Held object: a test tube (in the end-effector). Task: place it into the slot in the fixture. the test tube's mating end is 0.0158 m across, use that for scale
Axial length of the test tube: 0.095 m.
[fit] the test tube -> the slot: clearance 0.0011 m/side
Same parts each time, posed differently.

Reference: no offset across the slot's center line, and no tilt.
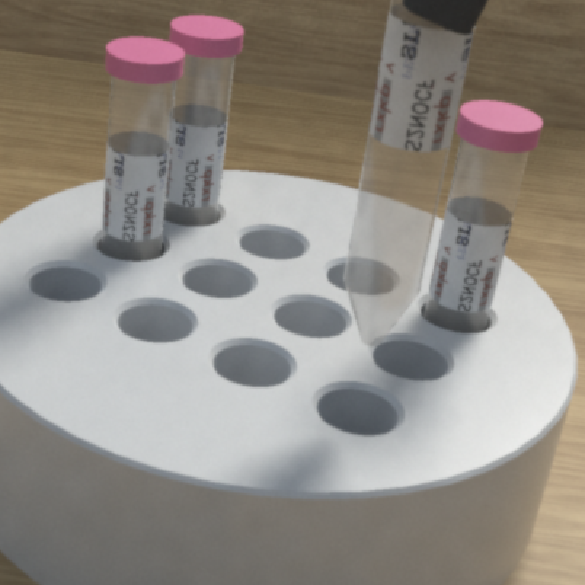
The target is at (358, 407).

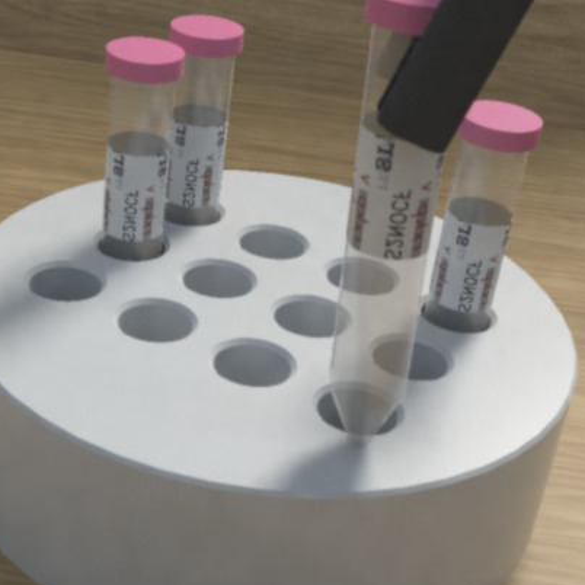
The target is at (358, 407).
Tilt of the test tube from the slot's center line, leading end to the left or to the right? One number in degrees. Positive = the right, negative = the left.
2.2

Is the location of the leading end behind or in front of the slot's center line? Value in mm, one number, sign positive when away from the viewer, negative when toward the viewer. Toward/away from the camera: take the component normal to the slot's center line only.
-13

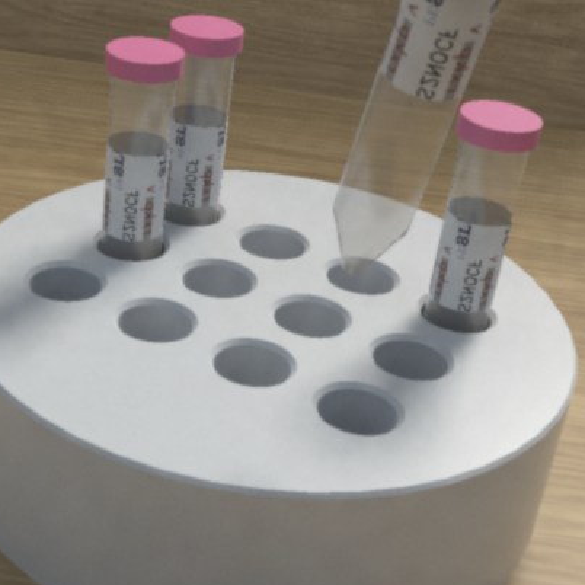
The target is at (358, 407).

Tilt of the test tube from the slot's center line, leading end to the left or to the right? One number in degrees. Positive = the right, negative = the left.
-8.1
